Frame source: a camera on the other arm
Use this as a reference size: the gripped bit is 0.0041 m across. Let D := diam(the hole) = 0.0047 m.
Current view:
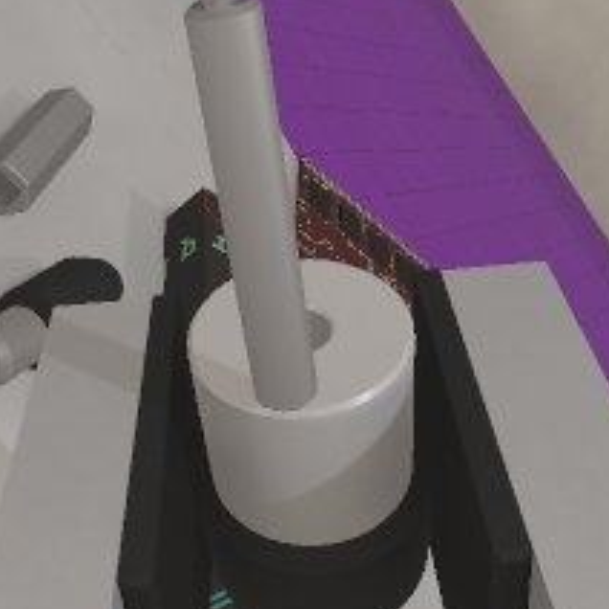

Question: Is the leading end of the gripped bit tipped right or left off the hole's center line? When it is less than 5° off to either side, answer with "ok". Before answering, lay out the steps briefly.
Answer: Leading end at (287, 395)
20 mm back along its center line: (237, 101)
If it were straight, that would be at (257, 131)
The difference has a component of 18.0 px left
At about 18.99 px/mm, that's 18.0 / 18.99 = 0.9 mm
Its tail end leans asin(0.9 / 20) = 3° that way, so its leading end points right
Answer: ok
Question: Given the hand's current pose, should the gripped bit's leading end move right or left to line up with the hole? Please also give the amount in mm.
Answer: Right, 1.2 mm
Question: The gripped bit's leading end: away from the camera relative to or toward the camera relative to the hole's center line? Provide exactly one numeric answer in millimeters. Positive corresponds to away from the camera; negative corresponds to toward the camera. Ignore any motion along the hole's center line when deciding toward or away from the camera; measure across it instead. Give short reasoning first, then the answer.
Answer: Leading end at (287, 395), hole at (298, 328)
Gap along the axis ≈ 2.4 mm
Pushed straight in, it lands at (289, 419)
Its miss has a component of 90.0 px toward the camera
Scale that way ≈ 10.46 px/mm
Offset = 90.0 / 10.46 = 8.6 mm
Answer: -8.6
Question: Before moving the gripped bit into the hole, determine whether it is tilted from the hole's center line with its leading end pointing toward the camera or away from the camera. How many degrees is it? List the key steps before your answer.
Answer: Leading end at (287, 395)
20 mm back along its center line: (237, 101)
If it were straight, that would be at (257, 131)
The difference has a component of 38.8 px away from the camera
At about 9.9 px/mm, that's 38.8 / 9.9 = 3.9 mm
Its tail end leans asin(3.9 / 20) = 11° that way, so its leading end points toward the camera
Answer: Toward, 11°
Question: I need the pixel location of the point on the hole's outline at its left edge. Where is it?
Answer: (266, 331)
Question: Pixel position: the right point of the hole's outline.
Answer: (330, 325)
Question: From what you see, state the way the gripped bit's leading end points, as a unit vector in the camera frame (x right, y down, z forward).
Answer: [0.17, 0.86, 0.48]
